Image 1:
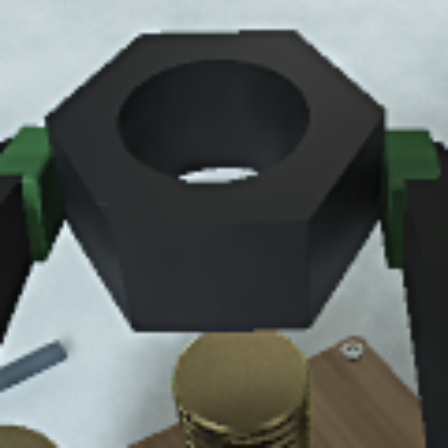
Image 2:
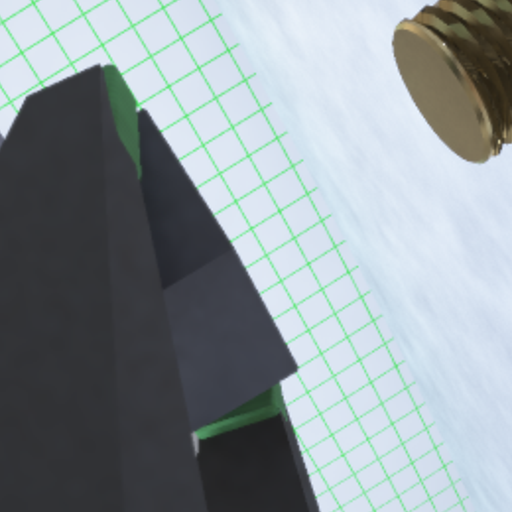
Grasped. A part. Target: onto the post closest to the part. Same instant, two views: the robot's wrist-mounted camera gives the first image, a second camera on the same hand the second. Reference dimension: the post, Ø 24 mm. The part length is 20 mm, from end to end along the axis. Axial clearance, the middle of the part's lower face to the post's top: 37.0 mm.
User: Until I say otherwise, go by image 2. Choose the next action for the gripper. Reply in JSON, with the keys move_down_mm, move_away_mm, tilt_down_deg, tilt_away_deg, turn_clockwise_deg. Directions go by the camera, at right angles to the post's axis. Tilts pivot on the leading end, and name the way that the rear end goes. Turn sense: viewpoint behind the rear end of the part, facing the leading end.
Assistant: {"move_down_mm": -0.1, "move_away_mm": 0.1, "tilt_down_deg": 1, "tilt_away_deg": 0, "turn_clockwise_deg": 0}
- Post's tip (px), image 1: (240, 374)
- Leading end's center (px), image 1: (223, 226)
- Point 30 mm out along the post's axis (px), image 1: (226, 258)
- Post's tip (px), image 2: (436, 96)
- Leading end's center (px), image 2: (217, 234)
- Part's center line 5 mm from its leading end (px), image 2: (185, 253)
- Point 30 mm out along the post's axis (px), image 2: (260, 207)
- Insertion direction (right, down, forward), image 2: [0.85, -0.52, -0.06]
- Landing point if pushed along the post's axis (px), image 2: (437, 96)
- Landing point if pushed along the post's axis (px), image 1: (240, 374)
